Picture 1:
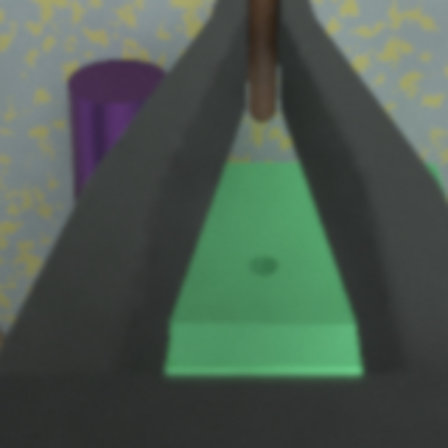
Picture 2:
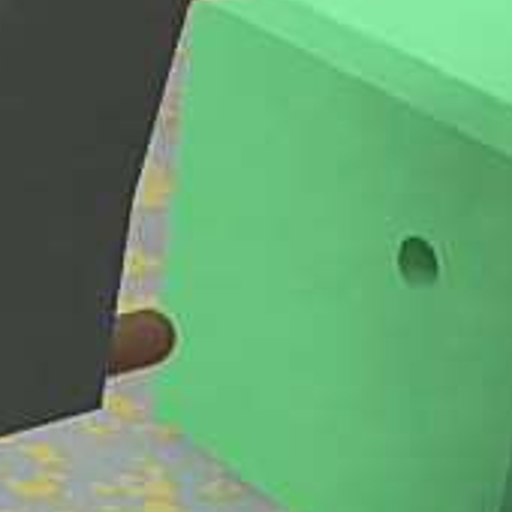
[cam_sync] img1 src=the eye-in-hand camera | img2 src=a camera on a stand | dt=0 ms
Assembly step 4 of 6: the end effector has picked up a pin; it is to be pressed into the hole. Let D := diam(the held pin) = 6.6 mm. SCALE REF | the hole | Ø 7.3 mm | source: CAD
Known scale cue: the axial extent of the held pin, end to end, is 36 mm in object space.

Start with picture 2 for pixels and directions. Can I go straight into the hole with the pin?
Yes. It's lined up and straight, so push it straight in.
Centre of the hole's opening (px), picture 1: (263, 265)
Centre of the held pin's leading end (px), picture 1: (262, 120)
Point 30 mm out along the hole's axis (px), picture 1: (263, 157)
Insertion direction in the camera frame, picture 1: [0.00, 0.93, 0.37]
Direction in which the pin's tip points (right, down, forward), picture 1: [0.00, 0.93, 0.37]
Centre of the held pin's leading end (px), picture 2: (169, 331)
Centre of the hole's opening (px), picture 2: (417, 264)
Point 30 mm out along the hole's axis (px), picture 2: (233, 311)
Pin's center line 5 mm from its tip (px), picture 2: (133, 340)
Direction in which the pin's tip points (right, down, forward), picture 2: [0.67, -0.18, 0.72]
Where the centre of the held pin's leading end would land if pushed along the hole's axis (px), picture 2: (418, 266)
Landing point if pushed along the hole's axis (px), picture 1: (262, 264)
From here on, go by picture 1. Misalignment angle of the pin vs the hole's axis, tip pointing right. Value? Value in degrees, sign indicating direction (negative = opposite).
0
